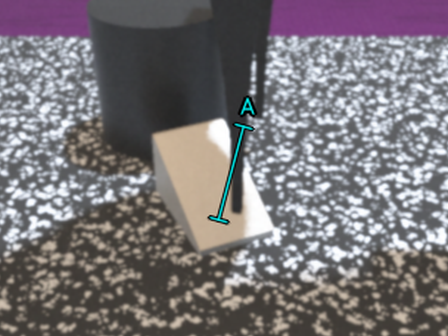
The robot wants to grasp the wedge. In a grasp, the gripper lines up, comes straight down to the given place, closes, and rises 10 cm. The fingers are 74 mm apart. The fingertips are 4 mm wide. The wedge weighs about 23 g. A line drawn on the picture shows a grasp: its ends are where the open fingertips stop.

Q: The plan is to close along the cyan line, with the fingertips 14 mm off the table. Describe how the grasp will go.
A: It slips out of the fingers as they lift.
